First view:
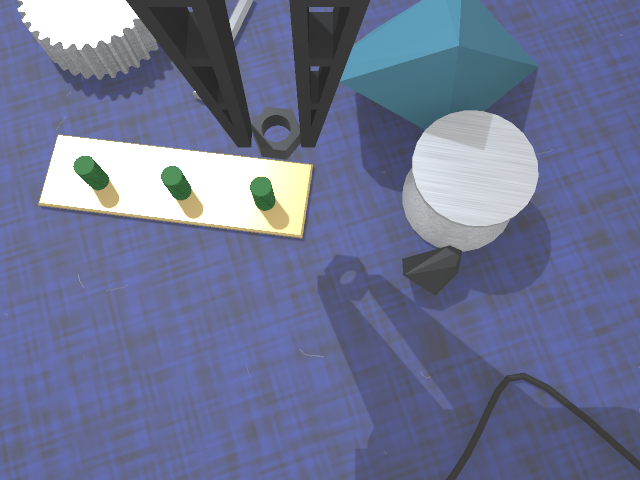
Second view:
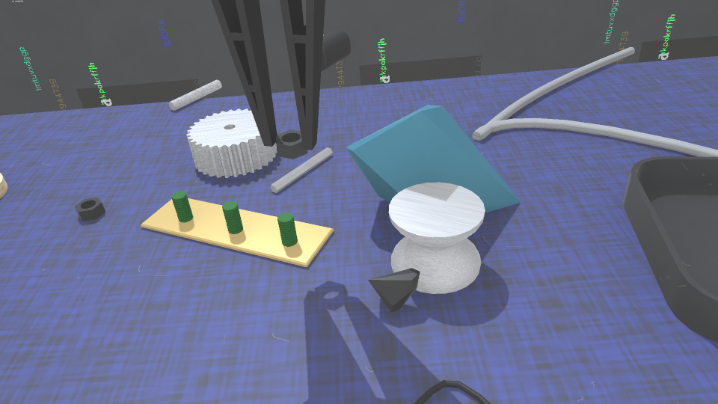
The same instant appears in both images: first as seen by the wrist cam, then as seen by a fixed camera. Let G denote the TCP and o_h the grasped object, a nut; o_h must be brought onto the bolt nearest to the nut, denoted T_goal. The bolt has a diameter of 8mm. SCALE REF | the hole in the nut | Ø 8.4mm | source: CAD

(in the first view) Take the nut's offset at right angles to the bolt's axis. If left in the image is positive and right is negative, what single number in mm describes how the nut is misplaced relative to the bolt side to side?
-8.9 mm
